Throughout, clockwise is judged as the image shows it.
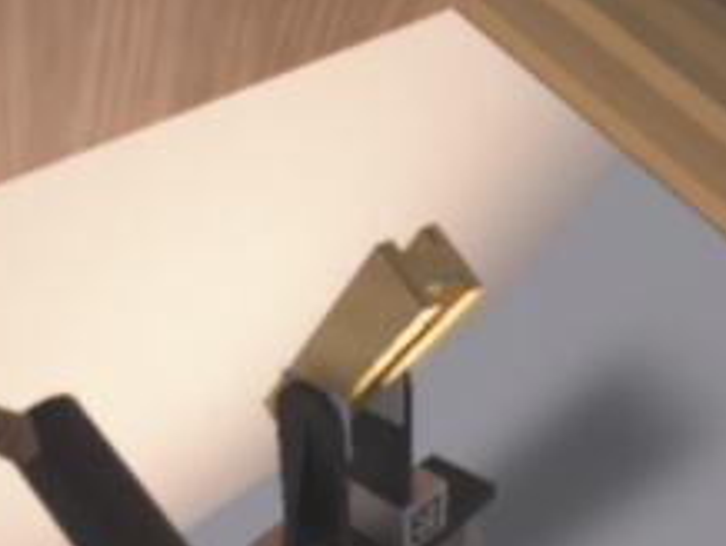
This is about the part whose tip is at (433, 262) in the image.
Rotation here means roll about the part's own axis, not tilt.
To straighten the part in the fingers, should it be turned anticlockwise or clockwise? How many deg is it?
7° anticlockwise
